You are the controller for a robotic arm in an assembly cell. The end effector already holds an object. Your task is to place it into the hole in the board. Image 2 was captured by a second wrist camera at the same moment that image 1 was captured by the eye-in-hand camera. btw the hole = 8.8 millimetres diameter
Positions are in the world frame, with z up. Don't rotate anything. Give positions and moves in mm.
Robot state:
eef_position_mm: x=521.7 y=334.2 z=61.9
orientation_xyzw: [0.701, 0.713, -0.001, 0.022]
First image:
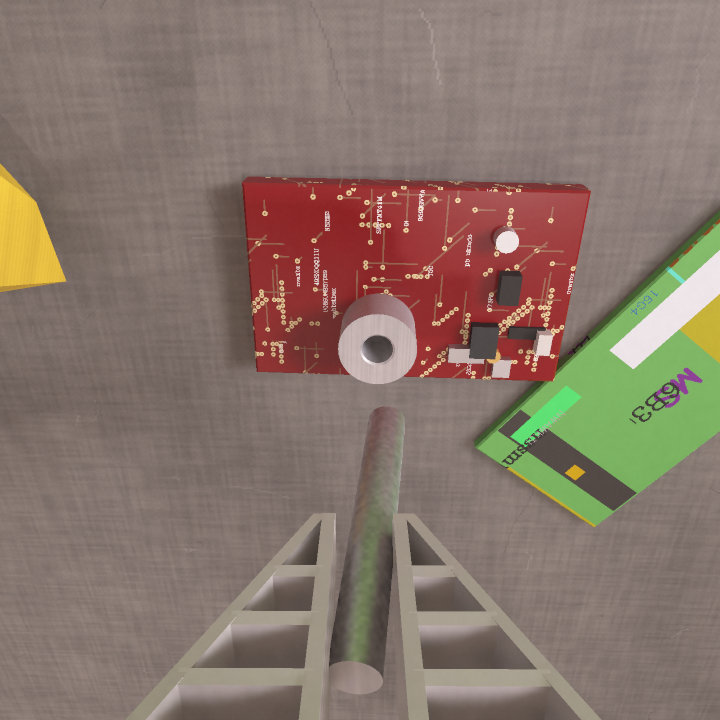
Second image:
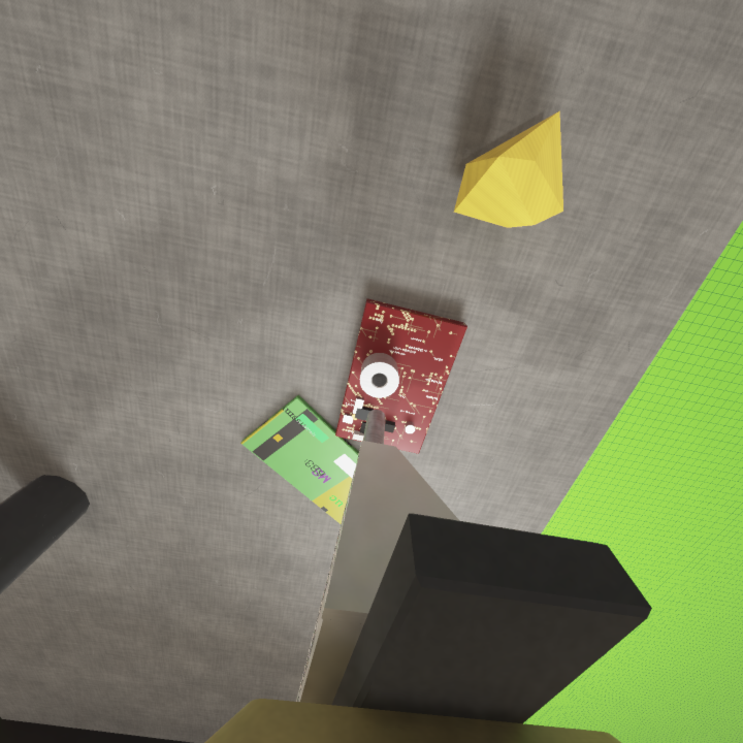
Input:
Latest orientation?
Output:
[0.701, 0.713, -0.001, 0.022]
